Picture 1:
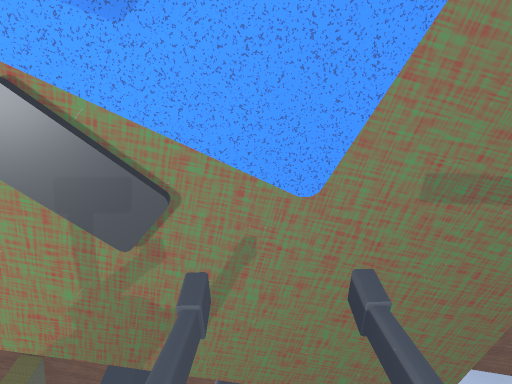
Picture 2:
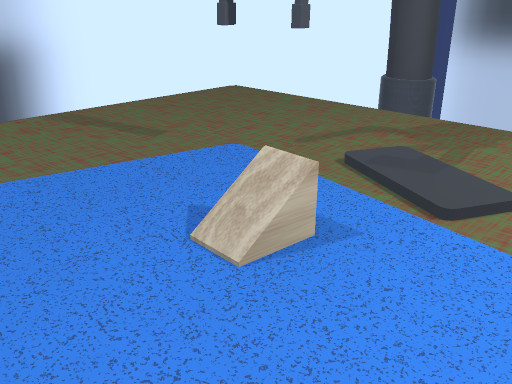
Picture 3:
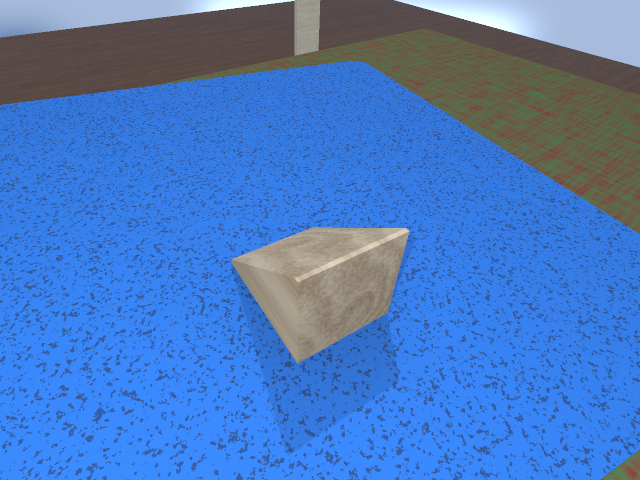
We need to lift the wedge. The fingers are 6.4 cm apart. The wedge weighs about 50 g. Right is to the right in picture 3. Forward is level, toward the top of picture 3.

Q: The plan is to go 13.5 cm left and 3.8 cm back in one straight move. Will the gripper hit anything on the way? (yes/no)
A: no
